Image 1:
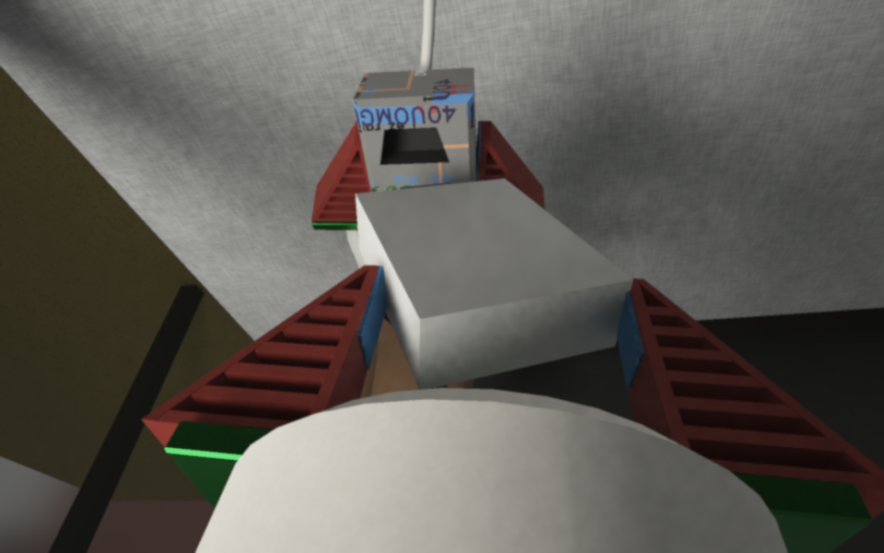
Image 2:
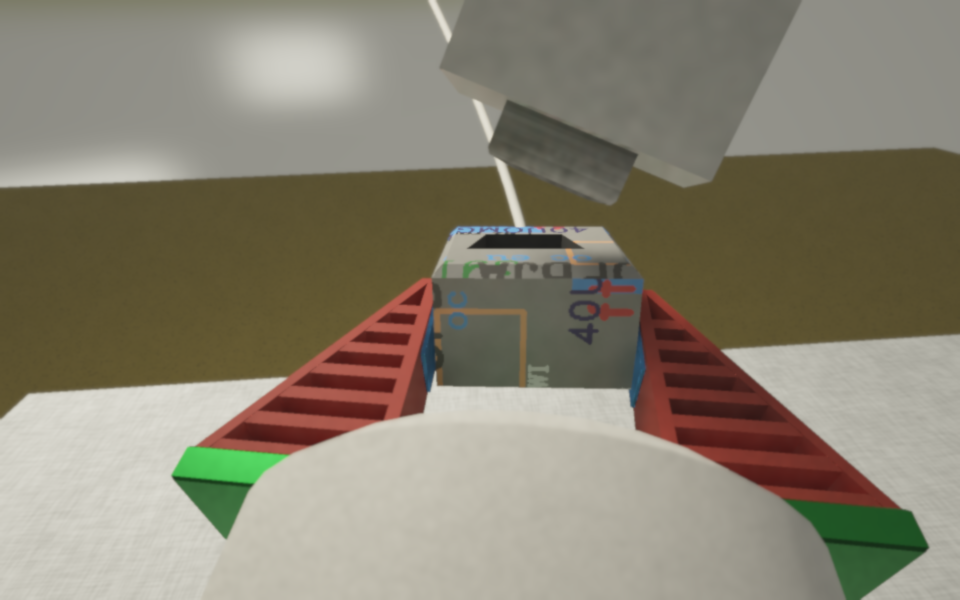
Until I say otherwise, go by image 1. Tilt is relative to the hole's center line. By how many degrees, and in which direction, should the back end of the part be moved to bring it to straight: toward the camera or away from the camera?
15°, away from the camera
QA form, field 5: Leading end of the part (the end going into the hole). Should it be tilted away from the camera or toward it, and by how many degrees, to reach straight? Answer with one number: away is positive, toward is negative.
-15°
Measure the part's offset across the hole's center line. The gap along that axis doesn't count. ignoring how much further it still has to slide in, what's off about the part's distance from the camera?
it's too far
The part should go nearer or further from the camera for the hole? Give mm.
Nearer, 12.0 mm.
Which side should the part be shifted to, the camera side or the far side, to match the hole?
The camera side, 12.0 mm.
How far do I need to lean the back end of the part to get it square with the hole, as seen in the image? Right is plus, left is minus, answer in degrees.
-20°
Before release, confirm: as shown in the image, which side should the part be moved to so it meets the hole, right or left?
Left
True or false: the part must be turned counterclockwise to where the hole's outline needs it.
True
